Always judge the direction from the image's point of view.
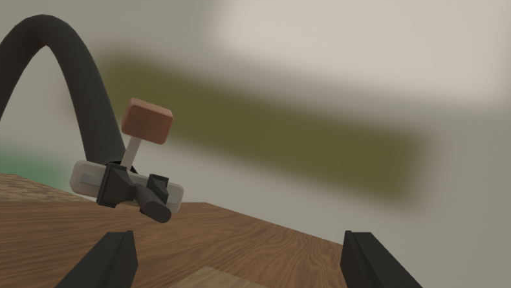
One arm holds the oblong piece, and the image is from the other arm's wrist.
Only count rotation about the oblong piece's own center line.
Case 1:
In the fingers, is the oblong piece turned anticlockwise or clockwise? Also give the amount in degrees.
clockwise, 15.3 degrees
